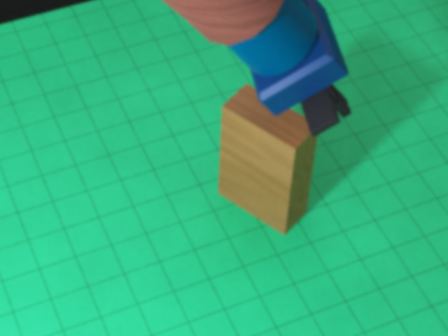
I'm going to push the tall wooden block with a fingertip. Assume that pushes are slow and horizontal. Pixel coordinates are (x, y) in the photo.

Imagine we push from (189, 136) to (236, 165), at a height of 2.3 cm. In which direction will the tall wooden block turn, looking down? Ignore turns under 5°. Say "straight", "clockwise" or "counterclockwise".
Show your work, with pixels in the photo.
In the photo, it goes mostly right.
The center of mass is at (265, 160). Projected to the push's height, it's at (263, 183).
The push's line passes through the center of mass.
Pushing right, through the center of mass, slides it with almost no turn.
Answer: straight
